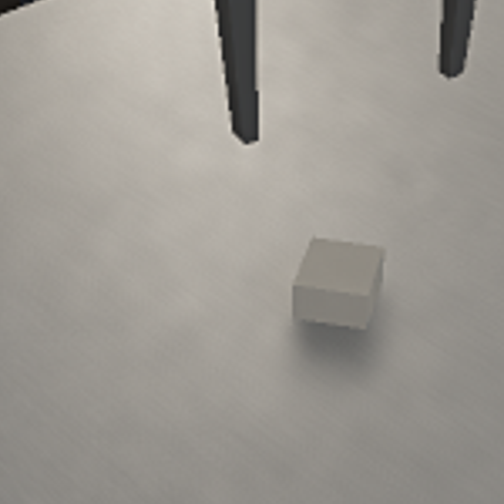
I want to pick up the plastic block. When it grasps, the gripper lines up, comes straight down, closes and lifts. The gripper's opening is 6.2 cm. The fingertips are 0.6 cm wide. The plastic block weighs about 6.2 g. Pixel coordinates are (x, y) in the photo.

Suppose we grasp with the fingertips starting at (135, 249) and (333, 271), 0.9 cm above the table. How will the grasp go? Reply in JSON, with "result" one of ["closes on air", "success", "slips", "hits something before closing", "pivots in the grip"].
{"result": "hits something before closing"}
